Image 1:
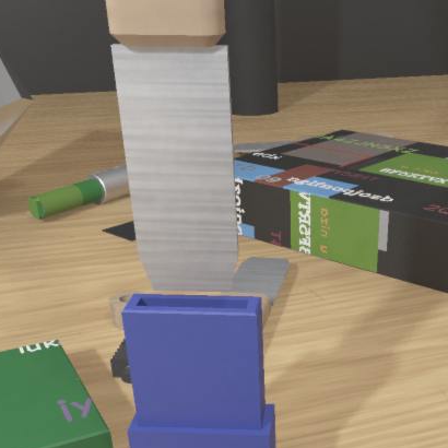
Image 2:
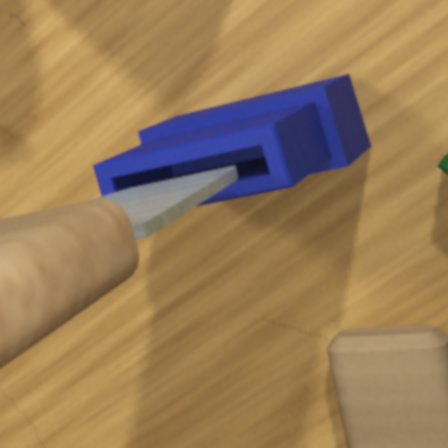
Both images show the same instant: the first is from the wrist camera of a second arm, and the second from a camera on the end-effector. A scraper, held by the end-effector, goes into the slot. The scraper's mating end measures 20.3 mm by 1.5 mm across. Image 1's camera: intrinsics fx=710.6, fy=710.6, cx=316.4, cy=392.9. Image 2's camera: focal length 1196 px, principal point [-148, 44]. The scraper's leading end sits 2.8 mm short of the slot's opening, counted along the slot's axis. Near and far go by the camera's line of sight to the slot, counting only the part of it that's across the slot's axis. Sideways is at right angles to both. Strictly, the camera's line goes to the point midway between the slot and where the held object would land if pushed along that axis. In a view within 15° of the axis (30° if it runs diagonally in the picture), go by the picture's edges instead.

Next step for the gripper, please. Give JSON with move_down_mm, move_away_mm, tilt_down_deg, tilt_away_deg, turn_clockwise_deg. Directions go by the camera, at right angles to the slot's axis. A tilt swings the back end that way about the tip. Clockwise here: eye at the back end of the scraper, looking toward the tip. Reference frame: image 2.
{"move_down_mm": 0.0, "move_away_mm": -0.1, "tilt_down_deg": 0, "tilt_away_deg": 0, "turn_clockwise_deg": 0}
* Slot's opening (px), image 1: [192, 303]
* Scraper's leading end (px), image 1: [191, 290]
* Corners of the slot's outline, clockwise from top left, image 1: [141, 297], [248, 300], [246, 308], [135, 305]
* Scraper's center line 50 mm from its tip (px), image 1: [167, 20]
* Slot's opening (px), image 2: [187, 176]
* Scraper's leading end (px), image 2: [181, 179]
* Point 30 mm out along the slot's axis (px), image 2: [117, 215]
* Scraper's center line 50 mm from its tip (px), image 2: [46, 254]
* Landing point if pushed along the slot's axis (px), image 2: [187, 176]
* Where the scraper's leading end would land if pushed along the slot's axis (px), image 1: [193, 302]
